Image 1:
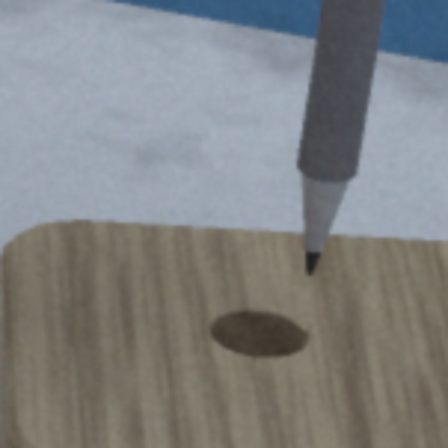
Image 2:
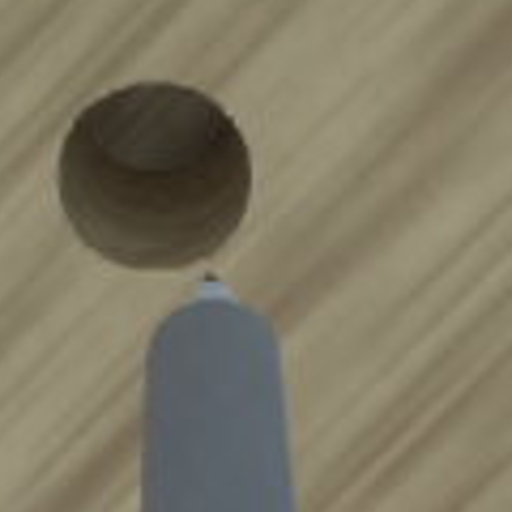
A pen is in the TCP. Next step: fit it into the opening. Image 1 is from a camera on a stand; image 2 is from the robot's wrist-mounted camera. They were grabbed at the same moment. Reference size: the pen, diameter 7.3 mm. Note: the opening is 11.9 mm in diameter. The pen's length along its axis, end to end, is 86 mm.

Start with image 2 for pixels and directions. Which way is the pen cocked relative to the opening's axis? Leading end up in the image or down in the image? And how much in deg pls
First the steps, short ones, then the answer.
Leading end at (210, 279)
30 mm back along its center line: (216, 464)
If it were straight, that would be at (215, 440)
The difference has a component of 23.8 px down in the image
At about 19.41 px/mm, that's 23.8 / 19.41 = 1.2 mm
Its tail end leans asin(1.2 / 30) = 2° that way, so its leading end points up in the image
Final answer: Up, 2°
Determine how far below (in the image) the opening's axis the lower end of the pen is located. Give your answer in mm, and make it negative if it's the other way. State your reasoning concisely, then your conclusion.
Leading end at (210, 279), opening at (154, 178)
Gap along the axis ≈ 8.9 mm
Pushed straight in, it lands at (209, 241)
Its miss has a component of 62.8 px down in the image
Scale that way ≈ 15.8 px/mm
Offset = 62.8 / 15.8 = 4.0 mm
Final answer: 4.0
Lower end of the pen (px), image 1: (309, 274)
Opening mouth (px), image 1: (258, 333)
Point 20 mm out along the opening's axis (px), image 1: (276, 189)
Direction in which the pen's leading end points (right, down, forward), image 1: [-0.05, 0.87, 0.50]
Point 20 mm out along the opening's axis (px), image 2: (150, 262)
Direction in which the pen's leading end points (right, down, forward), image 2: [0.00, -0.28, 0.96]
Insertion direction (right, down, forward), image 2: [0.01, -0.24, 0.97]
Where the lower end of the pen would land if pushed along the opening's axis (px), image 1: (301, 338)
